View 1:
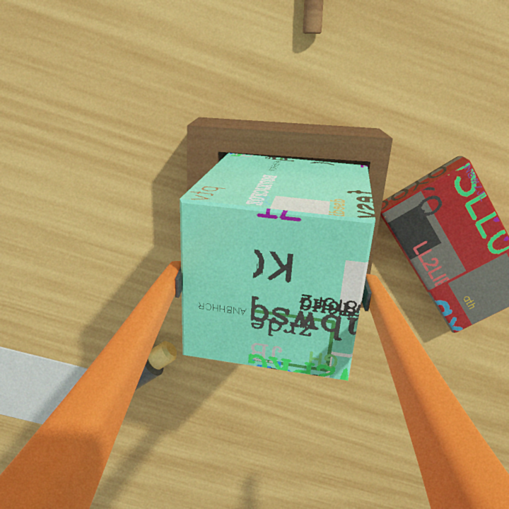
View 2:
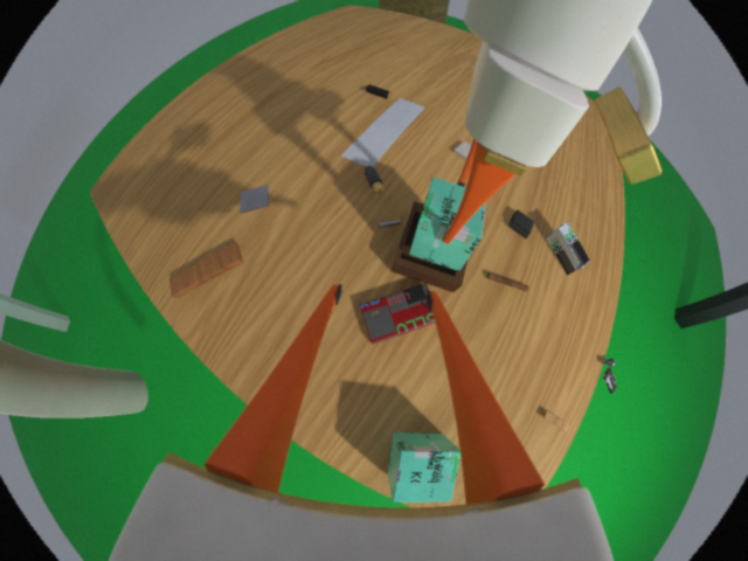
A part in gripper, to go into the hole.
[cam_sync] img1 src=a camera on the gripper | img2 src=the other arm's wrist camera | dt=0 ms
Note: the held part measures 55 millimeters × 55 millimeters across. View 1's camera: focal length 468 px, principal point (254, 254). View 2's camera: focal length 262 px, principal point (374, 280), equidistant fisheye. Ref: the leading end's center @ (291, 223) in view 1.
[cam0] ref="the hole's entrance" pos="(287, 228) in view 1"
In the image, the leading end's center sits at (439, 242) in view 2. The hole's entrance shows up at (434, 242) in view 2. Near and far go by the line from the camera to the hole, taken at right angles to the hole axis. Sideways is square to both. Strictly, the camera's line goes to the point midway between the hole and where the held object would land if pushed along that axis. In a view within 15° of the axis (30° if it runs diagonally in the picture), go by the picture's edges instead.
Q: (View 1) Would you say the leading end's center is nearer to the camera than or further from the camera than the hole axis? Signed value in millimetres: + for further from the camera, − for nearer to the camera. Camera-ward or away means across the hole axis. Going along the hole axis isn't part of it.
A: -4
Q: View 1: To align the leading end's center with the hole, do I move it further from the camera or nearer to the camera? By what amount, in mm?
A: 4 mm further
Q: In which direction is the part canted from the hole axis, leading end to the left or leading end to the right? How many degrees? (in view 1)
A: 7° right
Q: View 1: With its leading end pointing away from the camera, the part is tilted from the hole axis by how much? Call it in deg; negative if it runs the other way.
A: -1
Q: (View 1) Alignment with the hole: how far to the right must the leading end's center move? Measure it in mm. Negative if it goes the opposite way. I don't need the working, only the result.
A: -1
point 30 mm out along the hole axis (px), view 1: (288, 255)
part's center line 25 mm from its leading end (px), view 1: (283, 246)
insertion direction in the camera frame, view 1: [0.06, -0.39, 0.92]
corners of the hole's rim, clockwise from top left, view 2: (415, 210), (465, 228), (455, 276), (399, 257)
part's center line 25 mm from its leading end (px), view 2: (445, 228)
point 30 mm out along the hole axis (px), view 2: (441, 229)
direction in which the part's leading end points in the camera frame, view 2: [-0.03, 0.41, 0.91]
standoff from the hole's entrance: 6 mm
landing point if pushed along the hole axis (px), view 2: (438, 244)
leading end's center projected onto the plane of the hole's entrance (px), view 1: (290, 219)
